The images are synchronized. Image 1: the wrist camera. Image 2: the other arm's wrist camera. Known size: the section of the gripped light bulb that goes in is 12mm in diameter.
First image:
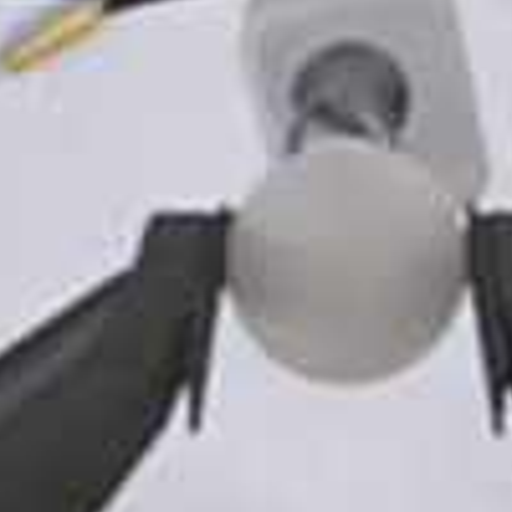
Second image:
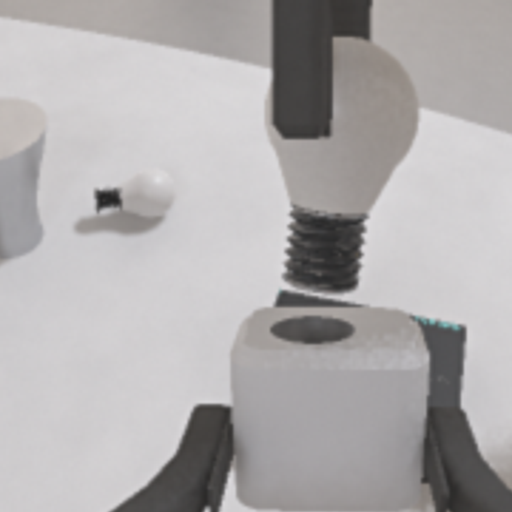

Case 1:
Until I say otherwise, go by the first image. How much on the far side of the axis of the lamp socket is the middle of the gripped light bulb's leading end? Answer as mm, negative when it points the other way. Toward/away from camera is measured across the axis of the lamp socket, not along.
1.4
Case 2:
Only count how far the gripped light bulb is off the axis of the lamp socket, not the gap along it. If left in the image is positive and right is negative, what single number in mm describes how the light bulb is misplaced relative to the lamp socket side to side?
+1.1 mm
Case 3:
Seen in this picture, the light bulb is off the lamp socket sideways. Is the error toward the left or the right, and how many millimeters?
Toward the left, 1.1 mm
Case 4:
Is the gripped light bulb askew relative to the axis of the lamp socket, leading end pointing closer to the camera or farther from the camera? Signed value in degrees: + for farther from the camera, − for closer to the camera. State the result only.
-6
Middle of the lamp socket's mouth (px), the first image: (351, 98)
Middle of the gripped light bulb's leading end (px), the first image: (341, 135)
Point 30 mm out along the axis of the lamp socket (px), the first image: (352, 206)
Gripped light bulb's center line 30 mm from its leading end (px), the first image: (347, 290)
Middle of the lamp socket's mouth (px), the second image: (312, 329)
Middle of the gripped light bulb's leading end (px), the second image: (320, 283)
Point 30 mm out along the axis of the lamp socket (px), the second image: (313, 135)
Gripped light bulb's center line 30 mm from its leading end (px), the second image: (345, 83)
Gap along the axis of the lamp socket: 7.8 mm
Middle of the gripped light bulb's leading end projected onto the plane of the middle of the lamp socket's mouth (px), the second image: (320, 332)
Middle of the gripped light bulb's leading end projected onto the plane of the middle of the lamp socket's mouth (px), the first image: (341, 110)
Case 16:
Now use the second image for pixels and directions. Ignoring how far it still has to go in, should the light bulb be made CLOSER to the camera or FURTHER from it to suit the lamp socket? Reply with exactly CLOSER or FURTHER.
FURTHER
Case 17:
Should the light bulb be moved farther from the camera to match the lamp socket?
Yes
